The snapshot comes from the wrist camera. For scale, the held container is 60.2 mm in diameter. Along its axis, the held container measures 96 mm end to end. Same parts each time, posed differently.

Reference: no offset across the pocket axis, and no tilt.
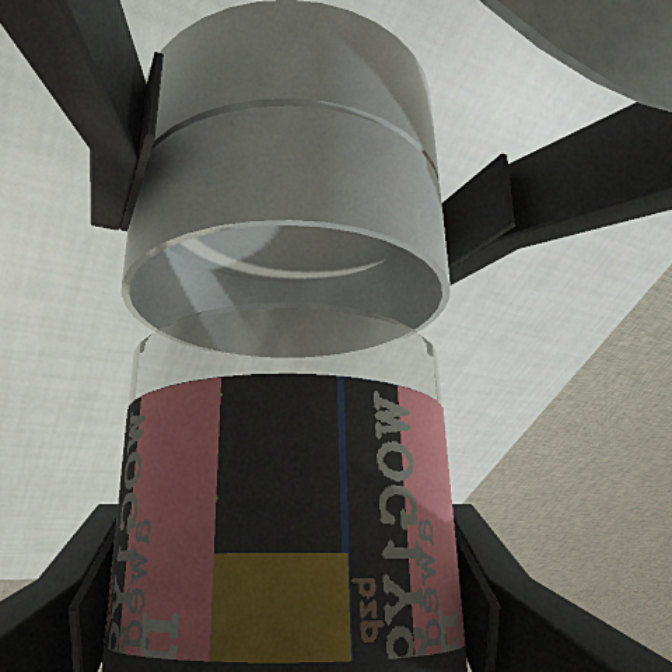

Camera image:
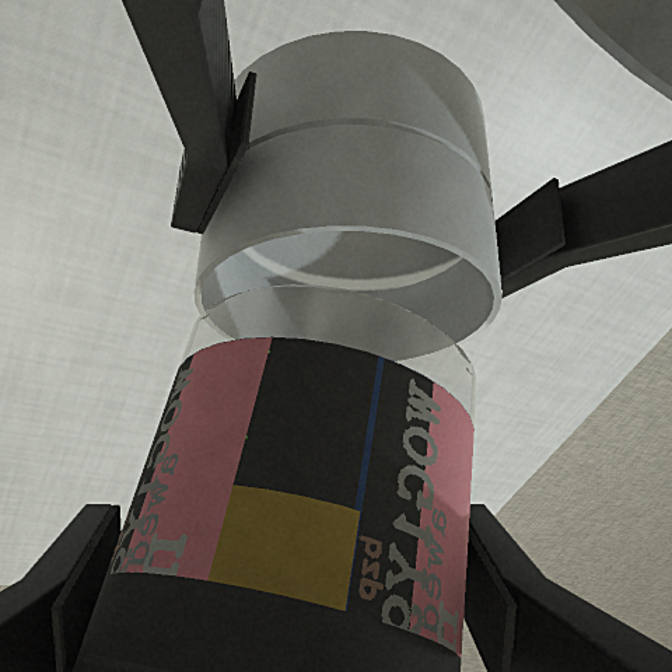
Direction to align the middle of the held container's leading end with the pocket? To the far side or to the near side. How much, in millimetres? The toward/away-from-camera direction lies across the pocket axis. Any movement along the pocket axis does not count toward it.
2 mm to the far side

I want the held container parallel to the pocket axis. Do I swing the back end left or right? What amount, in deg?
8° right

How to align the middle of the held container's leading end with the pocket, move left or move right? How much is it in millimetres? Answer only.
3 mm right
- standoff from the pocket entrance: 14 mm
